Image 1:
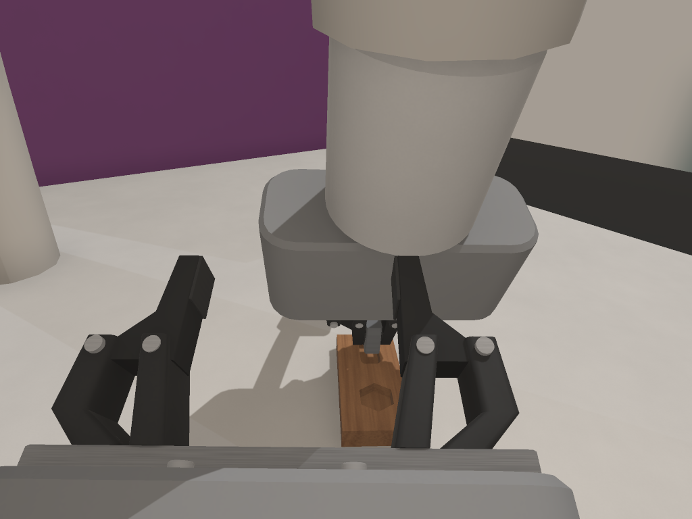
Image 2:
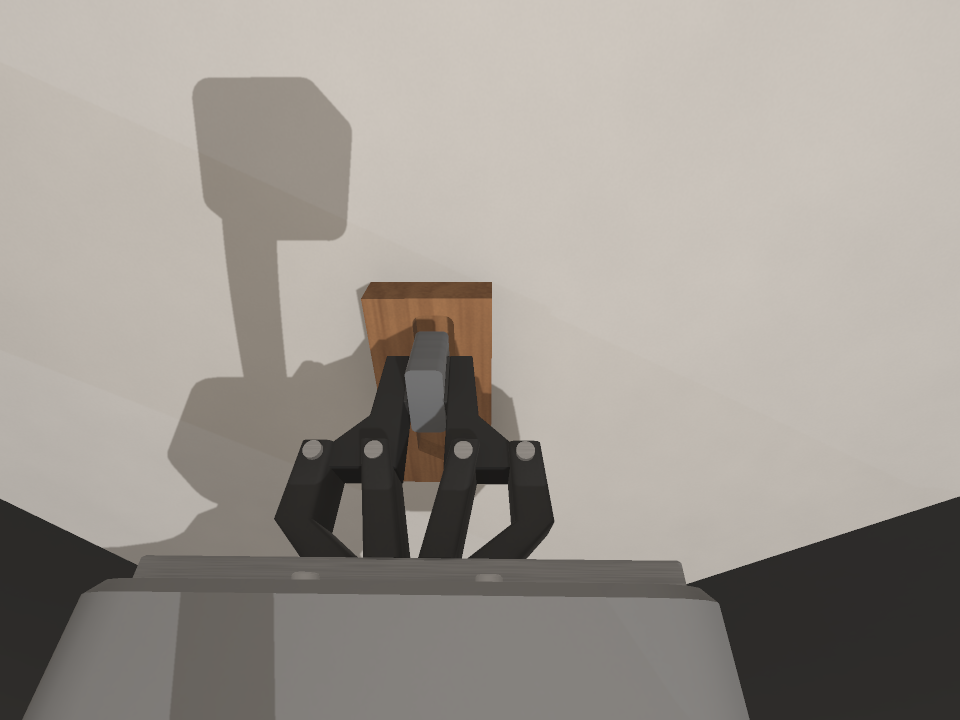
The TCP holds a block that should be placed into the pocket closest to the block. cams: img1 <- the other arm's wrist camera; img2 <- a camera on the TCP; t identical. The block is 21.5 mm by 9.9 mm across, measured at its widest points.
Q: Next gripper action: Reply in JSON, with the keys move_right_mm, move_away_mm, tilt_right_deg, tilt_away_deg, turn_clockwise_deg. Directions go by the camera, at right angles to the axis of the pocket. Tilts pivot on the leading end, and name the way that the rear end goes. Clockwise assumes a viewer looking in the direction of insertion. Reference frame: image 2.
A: {"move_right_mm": -0.4, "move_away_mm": 0.0, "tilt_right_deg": 0, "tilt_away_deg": 0, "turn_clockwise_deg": 0}
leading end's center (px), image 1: (370, 343)
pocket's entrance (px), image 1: (369, 351)
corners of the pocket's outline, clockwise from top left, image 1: (358, 339), (376, 339), (381, 363), (361, 363)
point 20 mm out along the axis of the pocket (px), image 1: (371, 327)
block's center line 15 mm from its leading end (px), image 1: (372, 325)
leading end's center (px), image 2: (434, 361)
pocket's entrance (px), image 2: (435, 349)
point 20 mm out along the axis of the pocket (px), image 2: (427, 386)
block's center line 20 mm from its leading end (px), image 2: (426, 401)
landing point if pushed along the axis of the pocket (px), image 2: (436, 349)
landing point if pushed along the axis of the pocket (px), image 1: (369, 351)
